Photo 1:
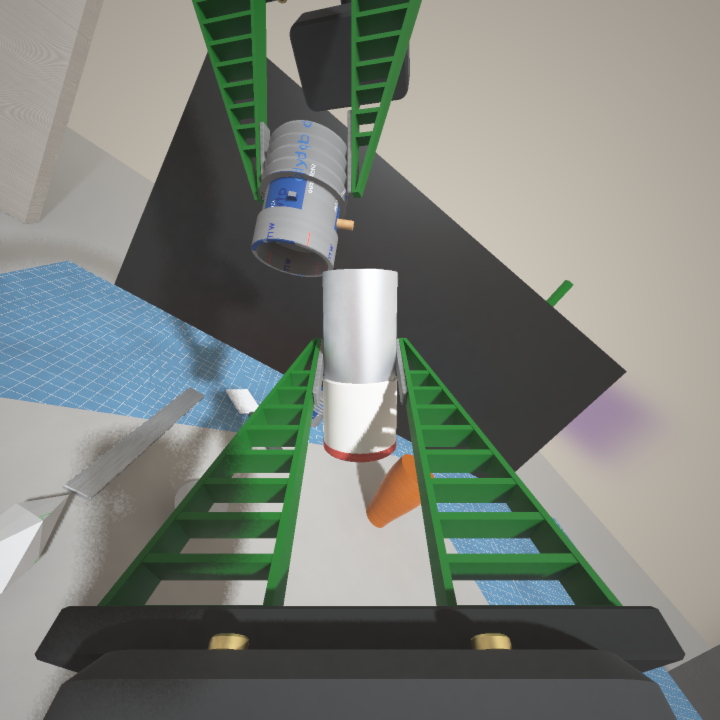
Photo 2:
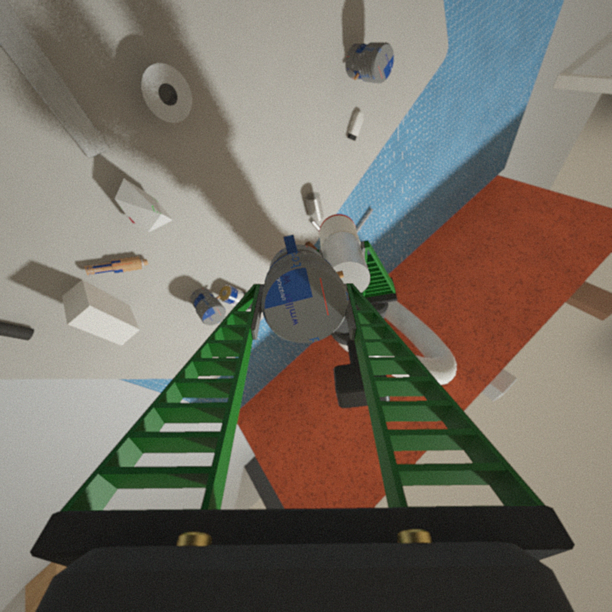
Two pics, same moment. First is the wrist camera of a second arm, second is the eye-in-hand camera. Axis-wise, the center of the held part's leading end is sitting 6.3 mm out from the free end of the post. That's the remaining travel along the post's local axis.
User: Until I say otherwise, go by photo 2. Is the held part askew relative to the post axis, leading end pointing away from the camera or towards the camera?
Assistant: Away
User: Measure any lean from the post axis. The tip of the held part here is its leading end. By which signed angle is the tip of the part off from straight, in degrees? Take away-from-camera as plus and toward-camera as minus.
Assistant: +18°
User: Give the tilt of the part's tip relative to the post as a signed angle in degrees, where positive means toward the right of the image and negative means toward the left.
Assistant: -7°
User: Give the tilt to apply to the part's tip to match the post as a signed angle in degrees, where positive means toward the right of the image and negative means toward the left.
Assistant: +7°
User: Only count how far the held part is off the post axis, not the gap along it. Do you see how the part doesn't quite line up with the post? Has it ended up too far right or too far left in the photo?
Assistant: It's ended up too far left.
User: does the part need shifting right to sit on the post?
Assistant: yes
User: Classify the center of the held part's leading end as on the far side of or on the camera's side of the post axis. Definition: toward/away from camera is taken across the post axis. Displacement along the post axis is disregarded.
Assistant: Camera's side
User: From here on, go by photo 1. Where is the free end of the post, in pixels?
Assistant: (359, 273)
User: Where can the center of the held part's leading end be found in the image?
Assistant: (293, 260)
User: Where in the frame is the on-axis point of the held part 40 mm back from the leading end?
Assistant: (310, 168)
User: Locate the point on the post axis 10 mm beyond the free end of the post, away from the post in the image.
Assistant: (359, 243)
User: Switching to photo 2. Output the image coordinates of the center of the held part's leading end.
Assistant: (297, 273)
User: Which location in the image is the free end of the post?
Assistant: (347, 280)
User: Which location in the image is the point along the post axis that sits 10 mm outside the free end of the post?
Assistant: (349, 291)
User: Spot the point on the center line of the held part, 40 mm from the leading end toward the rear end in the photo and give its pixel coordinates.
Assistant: (304, 301)
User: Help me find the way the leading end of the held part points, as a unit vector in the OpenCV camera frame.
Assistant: [-0.10, -0.39, 0.91]
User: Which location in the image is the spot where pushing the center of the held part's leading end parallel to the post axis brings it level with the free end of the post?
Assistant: (298, 267)
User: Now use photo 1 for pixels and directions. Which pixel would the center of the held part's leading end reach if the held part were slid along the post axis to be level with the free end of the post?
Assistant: (293, 277)
